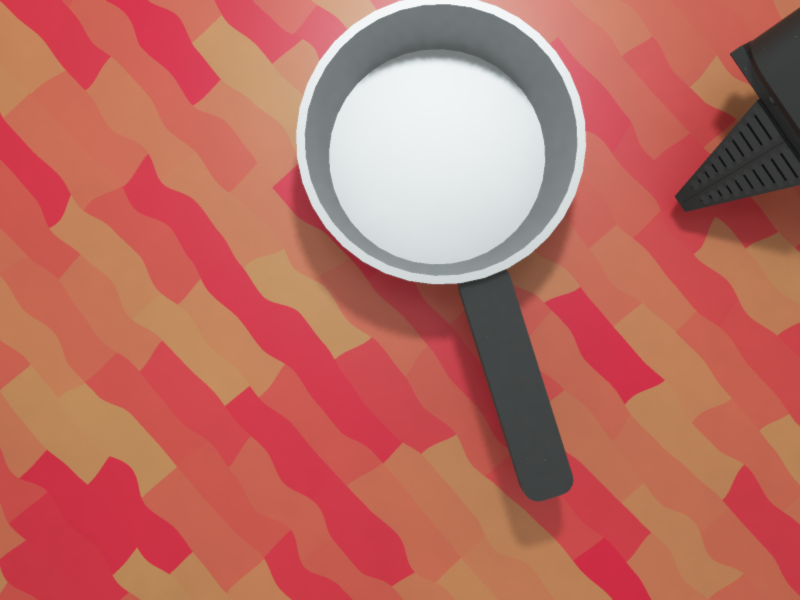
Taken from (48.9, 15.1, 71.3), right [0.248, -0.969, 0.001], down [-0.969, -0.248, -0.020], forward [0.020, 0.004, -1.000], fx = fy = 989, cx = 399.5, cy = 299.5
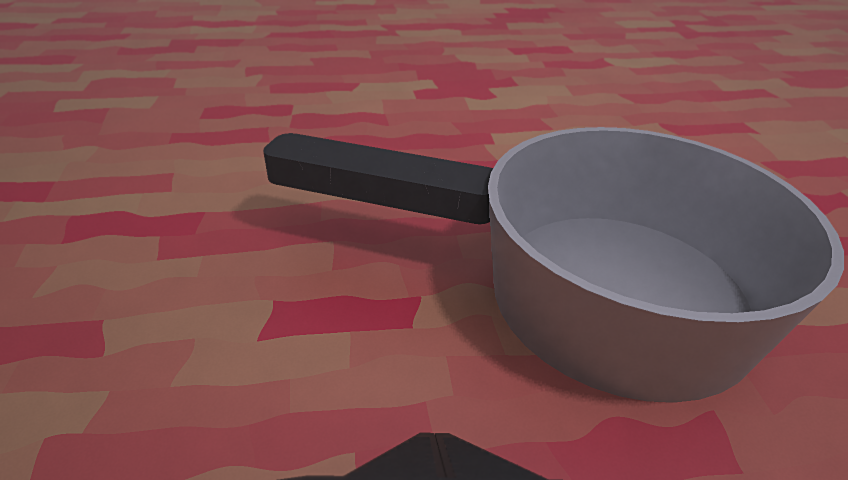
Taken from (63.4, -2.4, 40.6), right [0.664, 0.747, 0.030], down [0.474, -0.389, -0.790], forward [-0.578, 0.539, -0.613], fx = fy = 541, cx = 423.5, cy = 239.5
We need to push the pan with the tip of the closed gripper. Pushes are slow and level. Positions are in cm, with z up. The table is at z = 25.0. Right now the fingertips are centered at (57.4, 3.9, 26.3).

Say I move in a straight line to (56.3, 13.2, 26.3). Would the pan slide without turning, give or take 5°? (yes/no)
yes

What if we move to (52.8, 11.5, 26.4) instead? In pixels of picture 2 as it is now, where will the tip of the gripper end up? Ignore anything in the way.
(494, 261)
